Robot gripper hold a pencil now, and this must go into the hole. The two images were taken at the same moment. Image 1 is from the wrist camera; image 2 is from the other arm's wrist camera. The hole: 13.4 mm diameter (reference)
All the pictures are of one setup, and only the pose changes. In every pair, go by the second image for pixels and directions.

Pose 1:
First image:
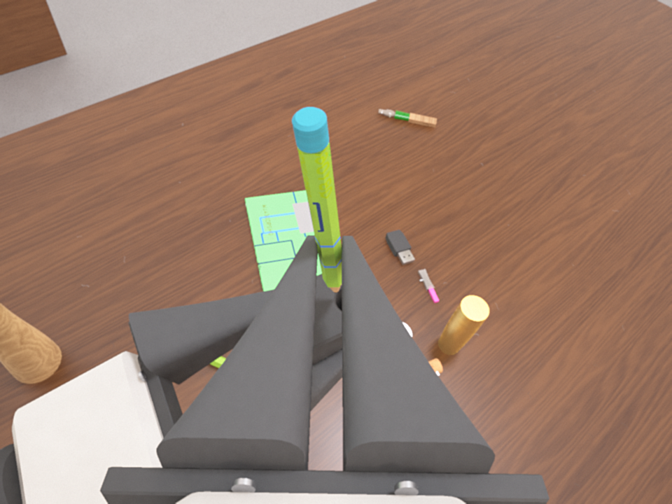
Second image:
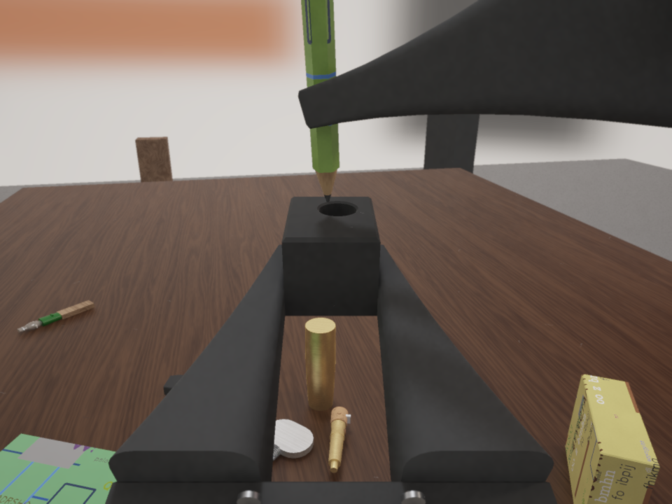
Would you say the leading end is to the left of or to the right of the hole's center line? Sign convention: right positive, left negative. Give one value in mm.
-3.4
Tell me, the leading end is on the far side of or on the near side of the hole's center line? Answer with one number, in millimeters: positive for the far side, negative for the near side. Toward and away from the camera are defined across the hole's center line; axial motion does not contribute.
-5.4
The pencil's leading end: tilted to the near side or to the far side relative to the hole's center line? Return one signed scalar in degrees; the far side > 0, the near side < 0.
5
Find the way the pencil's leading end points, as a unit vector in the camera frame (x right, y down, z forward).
[0.04, 0.85, 0.52]

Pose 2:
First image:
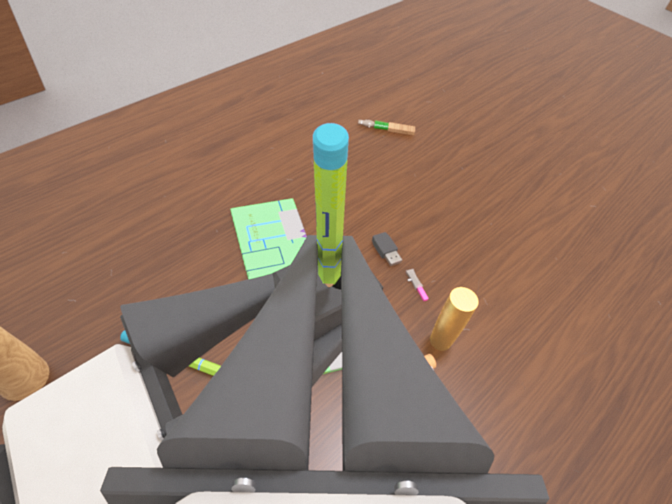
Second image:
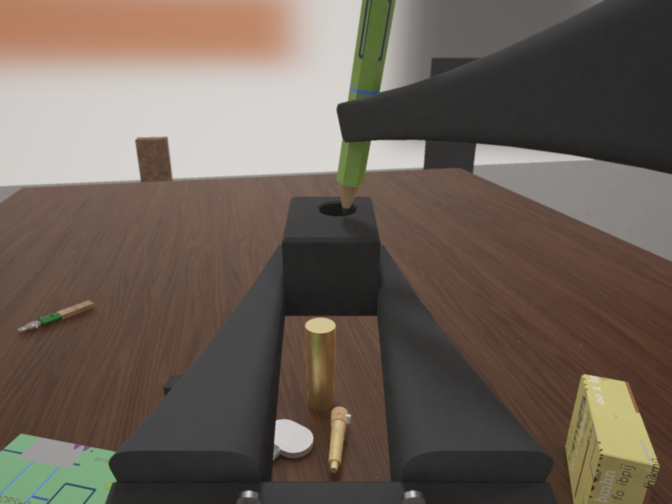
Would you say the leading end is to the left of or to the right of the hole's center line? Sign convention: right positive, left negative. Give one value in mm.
2.5
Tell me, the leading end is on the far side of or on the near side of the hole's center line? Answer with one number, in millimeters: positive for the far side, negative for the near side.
-8.0
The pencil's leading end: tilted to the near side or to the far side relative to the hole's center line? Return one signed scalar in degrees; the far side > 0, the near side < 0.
4
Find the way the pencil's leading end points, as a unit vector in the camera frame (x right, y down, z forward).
[-0.13, 0.85, 0.51]

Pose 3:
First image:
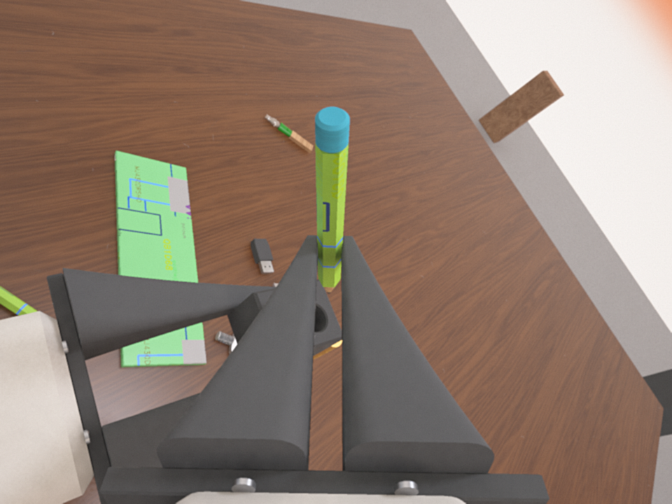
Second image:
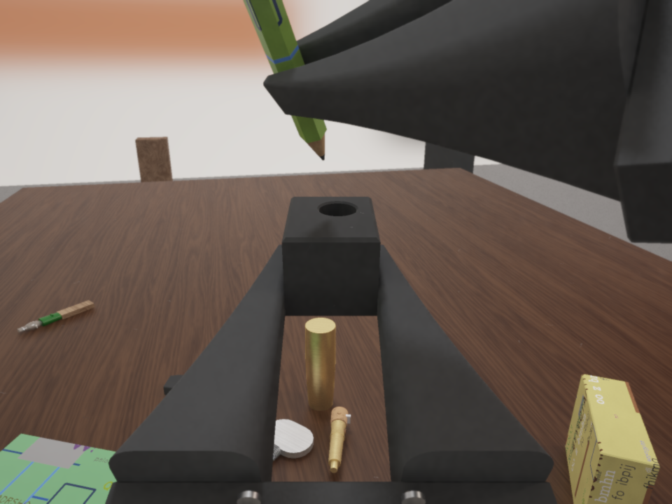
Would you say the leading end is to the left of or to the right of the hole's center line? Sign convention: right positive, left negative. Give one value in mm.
-4.9
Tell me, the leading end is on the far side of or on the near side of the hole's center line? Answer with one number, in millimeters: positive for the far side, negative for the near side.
-2.7
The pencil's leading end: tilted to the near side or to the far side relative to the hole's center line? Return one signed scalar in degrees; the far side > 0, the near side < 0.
30
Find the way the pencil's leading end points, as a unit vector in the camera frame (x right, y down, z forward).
[0.25, 0.53, 0.81]

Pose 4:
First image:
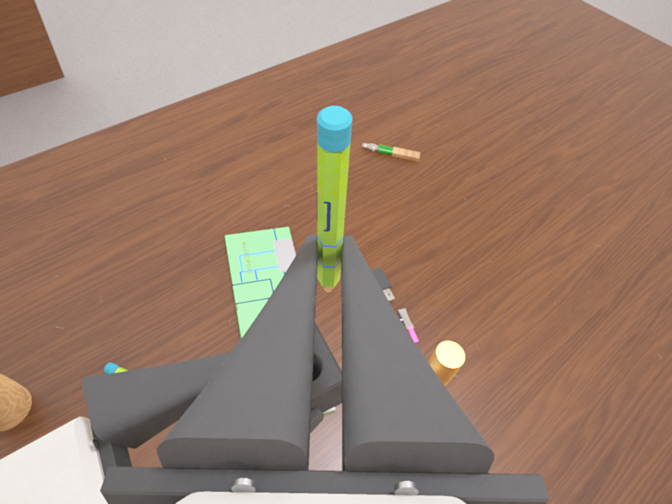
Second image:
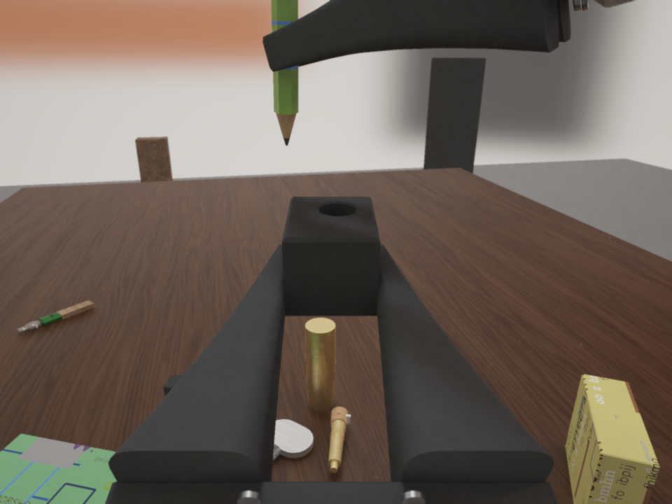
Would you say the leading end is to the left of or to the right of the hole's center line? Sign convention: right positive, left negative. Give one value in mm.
-18.3
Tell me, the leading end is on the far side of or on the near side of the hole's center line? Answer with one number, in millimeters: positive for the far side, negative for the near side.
20.8
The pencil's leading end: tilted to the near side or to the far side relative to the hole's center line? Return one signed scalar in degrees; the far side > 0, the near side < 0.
0
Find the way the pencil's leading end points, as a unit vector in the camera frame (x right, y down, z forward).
[-0.03, 0.89, 0.45]
